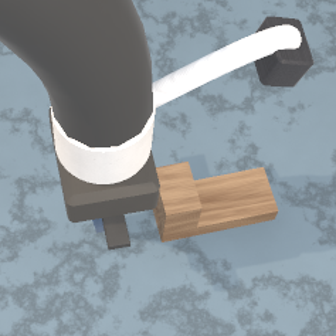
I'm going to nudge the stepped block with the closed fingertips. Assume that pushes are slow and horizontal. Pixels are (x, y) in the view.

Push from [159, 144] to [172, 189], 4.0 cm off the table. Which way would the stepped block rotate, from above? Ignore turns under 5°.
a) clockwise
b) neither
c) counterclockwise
c
